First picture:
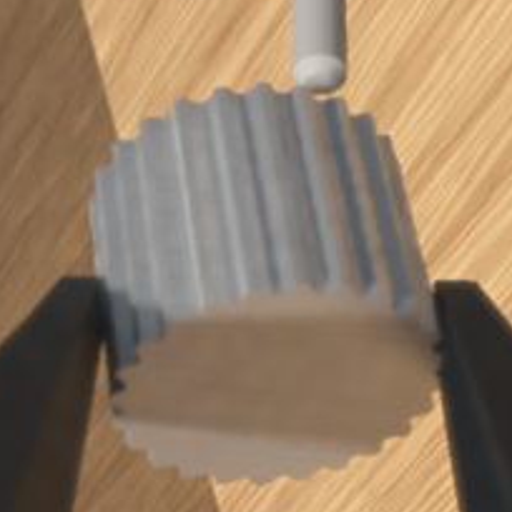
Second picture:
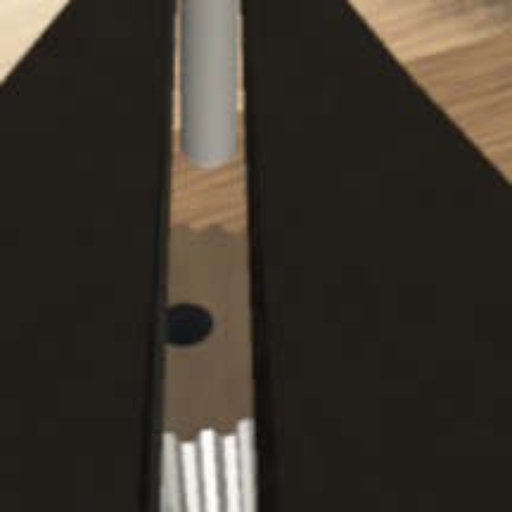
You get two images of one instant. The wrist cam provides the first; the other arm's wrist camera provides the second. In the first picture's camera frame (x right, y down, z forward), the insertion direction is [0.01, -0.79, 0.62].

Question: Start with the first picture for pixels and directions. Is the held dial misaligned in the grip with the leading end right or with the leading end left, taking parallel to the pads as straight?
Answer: left
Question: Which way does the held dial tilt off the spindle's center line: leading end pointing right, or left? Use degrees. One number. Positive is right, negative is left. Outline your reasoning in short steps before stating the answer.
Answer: Leading end at (246, 195)
20 mm back along its center line: (275, 363)
If it were straight, that would be at (242, 365)
The difference has a component of 33.2 px right
At about 11.42 px/mm, that's 33.2 / 11.42 = 2.9 mm
Its back end leans asin(2.9 / 20) = 8° that way, so its leading end points left
Answer: -8
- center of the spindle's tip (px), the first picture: (320, 83)
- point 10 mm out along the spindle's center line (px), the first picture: (321, 157)
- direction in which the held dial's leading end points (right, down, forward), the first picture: [-0.13, -0.78, 0.61]
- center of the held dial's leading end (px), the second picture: (184, 324)
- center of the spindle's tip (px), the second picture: (208, 158)
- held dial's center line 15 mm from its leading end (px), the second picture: (192, 428)
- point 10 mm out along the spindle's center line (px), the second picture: (208, 242)
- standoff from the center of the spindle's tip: 15.0 mm
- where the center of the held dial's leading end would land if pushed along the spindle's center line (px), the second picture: (183, 196)
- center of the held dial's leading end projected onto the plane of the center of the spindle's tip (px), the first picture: (248, 83)
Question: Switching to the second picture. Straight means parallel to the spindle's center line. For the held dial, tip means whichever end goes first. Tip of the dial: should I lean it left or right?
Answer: Right.
